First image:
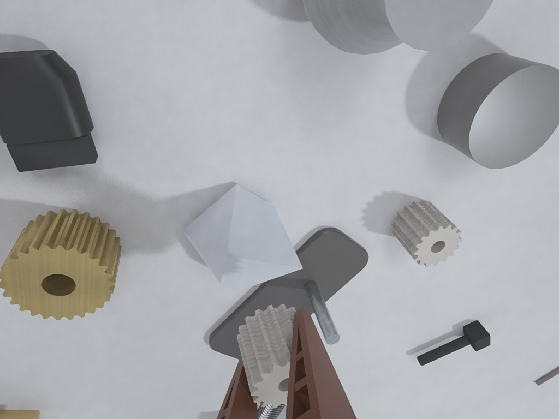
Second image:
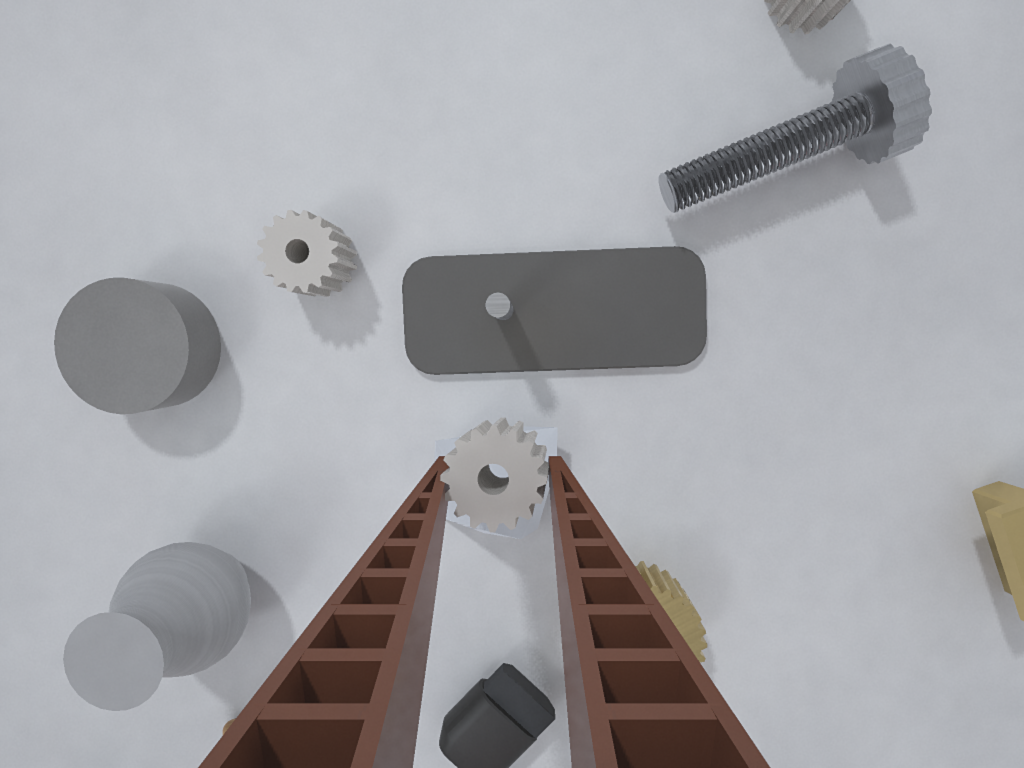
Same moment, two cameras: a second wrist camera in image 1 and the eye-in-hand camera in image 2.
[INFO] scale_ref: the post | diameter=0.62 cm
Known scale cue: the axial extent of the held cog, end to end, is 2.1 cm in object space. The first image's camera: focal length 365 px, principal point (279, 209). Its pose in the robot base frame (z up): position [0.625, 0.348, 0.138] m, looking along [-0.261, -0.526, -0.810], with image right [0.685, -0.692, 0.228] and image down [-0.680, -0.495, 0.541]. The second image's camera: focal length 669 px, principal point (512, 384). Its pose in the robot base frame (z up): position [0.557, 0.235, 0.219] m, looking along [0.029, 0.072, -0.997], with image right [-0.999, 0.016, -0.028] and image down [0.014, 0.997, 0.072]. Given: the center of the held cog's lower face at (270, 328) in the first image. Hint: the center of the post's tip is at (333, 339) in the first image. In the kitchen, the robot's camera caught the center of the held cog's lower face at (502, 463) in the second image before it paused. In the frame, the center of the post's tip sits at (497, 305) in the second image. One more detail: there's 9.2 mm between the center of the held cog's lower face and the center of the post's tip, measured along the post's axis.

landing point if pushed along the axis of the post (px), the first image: (264, 308)
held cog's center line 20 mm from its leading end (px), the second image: (493, 478)
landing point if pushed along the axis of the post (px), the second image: (504, 457)
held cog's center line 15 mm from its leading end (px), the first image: (283, 367)

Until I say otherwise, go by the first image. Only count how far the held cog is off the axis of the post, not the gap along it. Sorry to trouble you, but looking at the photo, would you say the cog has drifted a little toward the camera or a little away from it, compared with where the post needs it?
toward

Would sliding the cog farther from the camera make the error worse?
No

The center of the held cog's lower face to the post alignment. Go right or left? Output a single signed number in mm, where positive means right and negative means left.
20.7

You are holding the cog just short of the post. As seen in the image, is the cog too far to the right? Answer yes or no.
No
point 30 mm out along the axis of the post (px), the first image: (363, 411)

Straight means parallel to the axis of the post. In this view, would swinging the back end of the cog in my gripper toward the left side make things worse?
No

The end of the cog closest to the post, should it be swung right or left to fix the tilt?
It should be swung right.

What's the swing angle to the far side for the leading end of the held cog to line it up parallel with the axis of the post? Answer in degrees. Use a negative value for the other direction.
0
